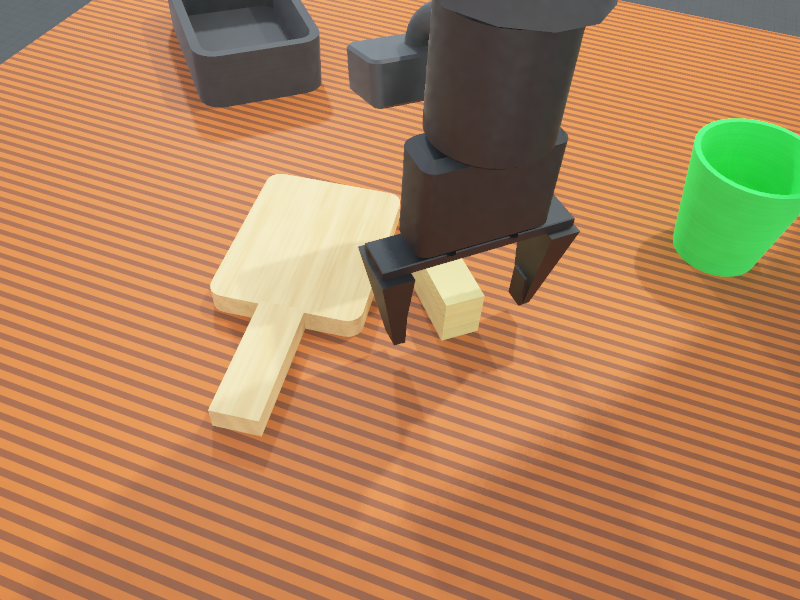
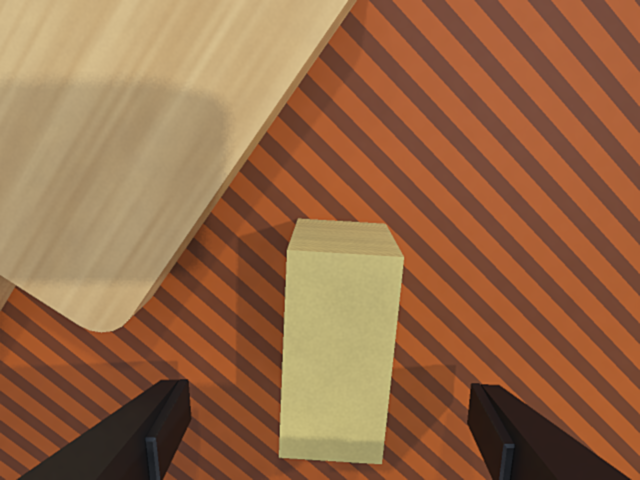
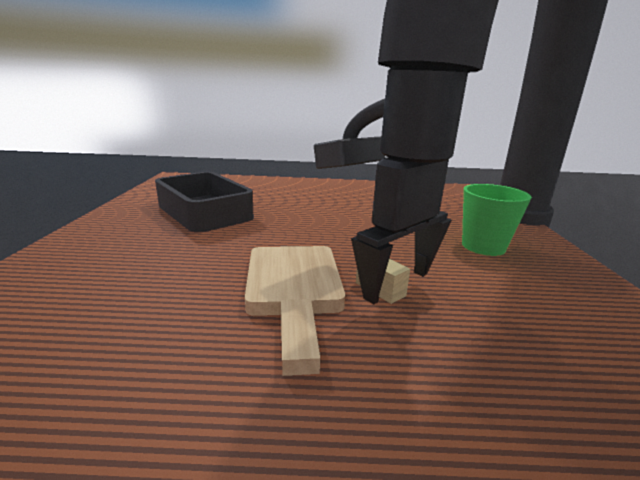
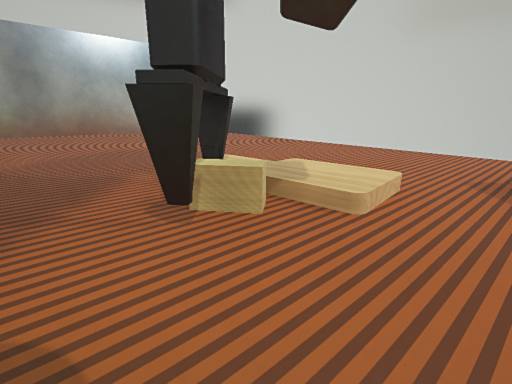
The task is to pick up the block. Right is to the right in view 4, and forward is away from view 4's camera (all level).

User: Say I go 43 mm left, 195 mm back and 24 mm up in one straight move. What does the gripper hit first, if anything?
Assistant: The block
